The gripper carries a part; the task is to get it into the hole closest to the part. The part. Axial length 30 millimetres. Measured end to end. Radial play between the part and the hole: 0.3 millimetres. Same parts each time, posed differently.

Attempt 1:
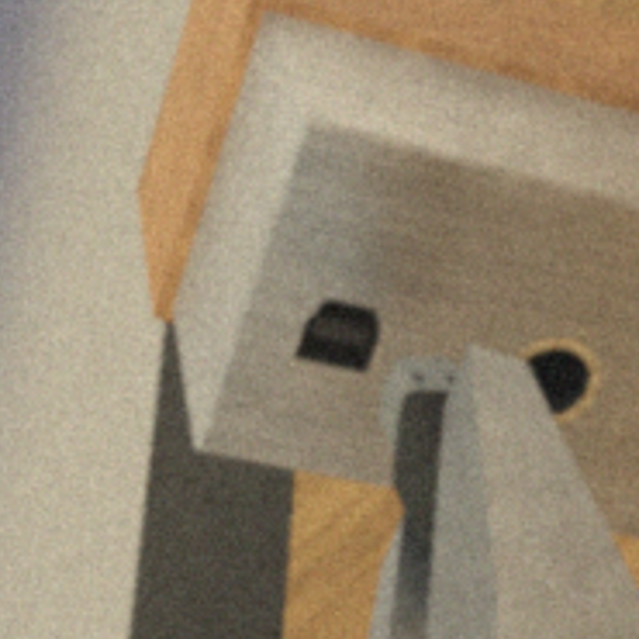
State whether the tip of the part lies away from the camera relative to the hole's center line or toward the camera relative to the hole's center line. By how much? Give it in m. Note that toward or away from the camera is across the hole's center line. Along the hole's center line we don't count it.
0.002 m away
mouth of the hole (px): x=341, y=335

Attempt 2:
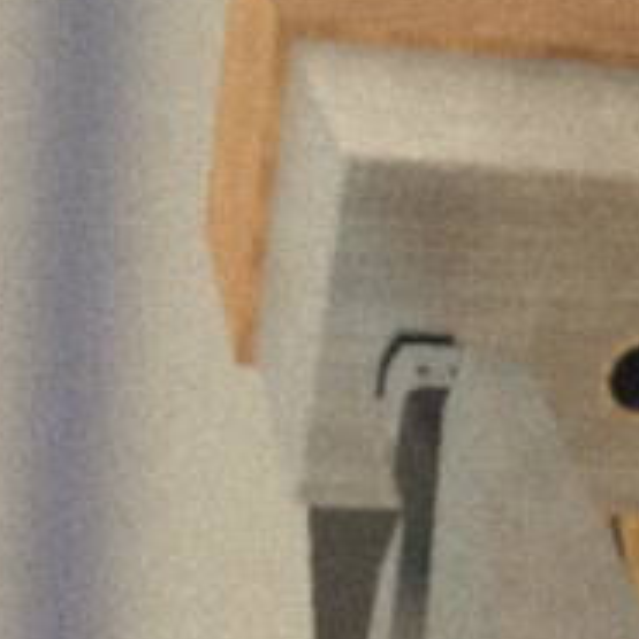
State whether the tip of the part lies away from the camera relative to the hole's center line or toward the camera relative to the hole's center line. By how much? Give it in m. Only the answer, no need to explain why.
0.000 m
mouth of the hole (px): x=420, y=367

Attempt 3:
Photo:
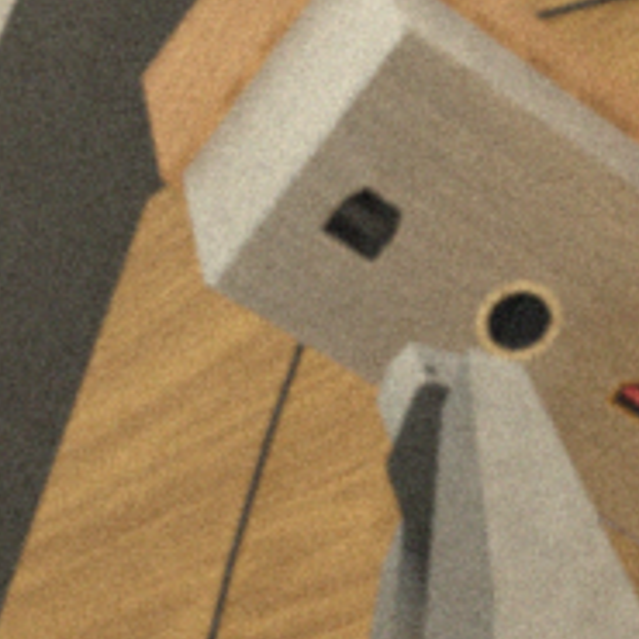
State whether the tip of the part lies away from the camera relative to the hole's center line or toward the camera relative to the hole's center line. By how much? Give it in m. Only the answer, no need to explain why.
0.001 m toward
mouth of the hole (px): x=365, y=222
